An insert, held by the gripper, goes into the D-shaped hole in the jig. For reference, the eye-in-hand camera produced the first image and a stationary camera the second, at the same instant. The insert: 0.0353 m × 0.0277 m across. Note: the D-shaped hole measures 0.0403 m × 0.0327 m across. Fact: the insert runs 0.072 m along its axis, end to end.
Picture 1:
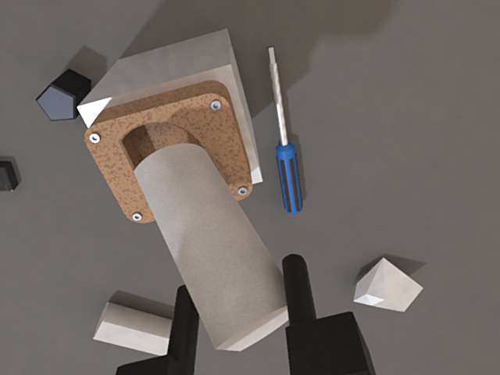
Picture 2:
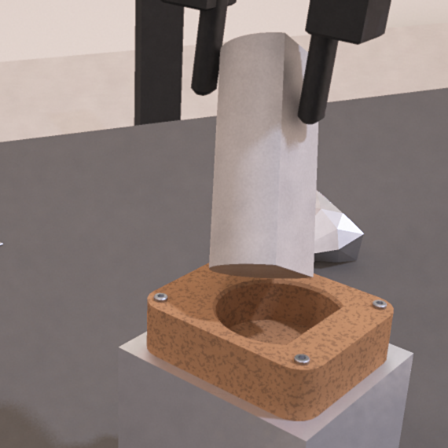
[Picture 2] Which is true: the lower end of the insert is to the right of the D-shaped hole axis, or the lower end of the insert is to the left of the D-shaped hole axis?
left
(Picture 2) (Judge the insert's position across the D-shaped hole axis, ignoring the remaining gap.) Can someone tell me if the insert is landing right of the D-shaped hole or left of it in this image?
It's landing left of it.
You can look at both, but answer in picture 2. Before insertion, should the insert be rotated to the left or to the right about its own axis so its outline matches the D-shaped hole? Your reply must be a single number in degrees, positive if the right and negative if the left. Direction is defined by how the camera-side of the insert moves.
-8
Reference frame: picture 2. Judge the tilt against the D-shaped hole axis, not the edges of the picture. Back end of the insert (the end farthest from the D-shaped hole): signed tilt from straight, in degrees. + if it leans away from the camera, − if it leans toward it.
34°
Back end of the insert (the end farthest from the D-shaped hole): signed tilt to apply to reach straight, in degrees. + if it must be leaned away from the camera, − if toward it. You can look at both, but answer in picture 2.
-34°
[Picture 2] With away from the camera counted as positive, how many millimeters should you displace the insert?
-2.8 mm
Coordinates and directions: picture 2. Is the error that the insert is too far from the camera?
Yes
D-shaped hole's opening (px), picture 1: (161, 164)
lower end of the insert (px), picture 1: (171, 174)
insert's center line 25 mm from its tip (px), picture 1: (195, 220)
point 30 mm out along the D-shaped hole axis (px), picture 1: (151, 204)
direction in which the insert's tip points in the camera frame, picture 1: [-0.47, -0.73, 0.49]
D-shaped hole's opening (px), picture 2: (279, 309)
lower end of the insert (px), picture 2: (265, 271)
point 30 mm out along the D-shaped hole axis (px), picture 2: (287, 222)
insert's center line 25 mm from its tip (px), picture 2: (268, 193)
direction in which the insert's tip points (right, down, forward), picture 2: [-0.06, 0.99, -0.16]
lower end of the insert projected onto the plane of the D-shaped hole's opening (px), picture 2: (262, 304)
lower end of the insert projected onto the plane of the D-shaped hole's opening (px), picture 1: (173, 160)
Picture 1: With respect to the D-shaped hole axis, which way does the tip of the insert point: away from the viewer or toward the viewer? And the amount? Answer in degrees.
14 degrees toward
